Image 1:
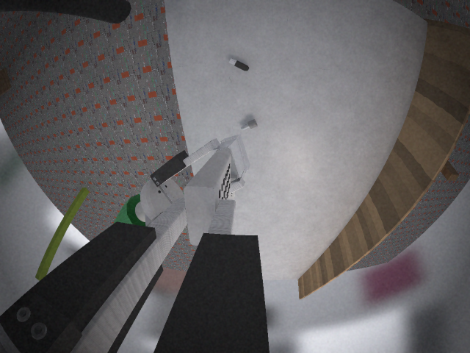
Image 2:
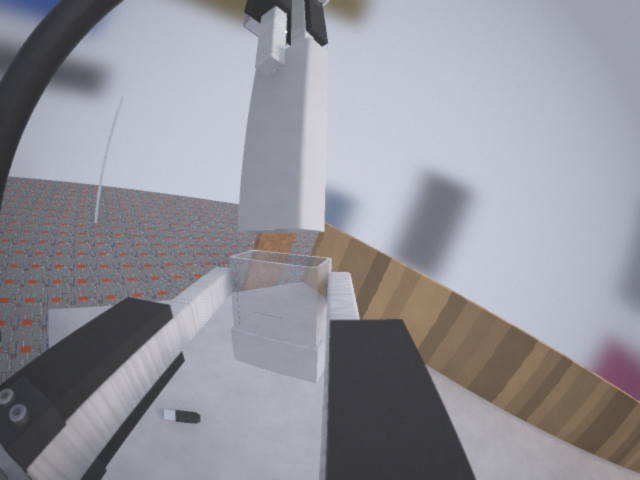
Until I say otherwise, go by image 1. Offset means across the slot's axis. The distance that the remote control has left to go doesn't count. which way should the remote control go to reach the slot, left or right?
right

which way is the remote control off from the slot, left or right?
left

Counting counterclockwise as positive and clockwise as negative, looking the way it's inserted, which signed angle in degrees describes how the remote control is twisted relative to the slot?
-18°

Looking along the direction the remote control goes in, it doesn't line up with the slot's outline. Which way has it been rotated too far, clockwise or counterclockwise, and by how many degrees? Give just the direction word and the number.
clockwise 18

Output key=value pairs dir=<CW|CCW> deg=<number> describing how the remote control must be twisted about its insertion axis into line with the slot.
dir=CCW deg=18

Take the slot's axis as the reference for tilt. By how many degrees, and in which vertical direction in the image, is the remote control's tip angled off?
6° down

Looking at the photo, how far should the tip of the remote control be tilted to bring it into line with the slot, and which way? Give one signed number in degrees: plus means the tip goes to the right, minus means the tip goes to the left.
8°
